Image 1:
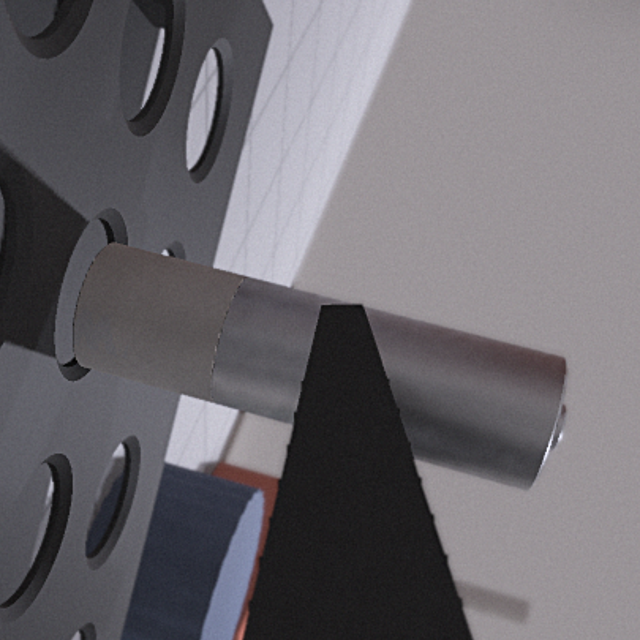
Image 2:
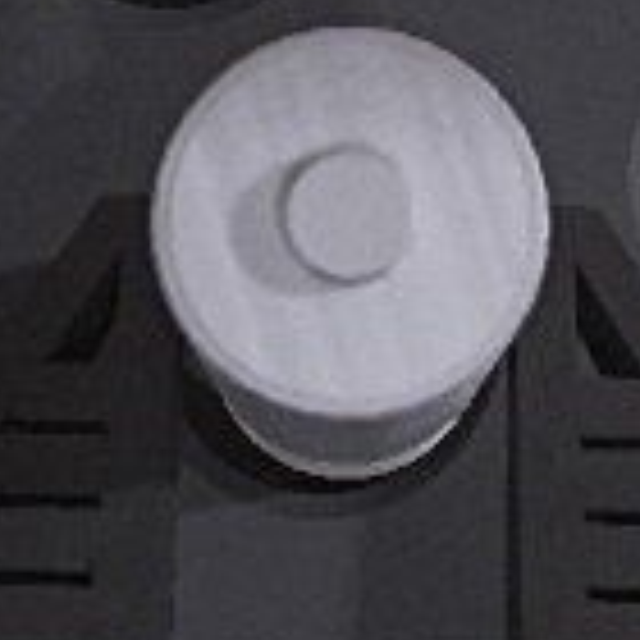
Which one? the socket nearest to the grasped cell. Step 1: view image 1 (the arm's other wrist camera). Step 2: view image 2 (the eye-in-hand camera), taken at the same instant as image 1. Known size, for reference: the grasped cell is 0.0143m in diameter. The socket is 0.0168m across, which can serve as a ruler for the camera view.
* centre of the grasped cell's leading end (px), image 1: [97, 304]
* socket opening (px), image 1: [94, 295]
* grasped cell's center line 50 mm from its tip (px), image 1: [548, 425]
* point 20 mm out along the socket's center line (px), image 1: [267, 340]
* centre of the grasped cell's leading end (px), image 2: [345, 343]
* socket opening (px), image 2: [318, 335]
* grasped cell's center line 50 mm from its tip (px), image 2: [349, 219]
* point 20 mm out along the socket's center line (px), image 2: [315, 292]
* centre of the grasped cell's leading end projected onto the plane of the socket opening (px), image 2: [345, 344]
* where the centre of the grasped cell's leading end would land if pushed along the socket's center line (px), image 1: [96, 304]

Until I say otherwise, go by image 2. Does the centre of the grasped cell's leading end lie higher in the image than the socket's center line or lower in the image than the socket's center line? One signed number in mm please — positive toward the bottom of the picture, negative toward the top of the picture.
0

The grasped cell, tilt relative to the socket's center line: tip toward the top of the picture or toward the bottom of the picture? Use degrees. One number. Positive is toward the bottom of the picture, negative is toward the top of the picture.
0
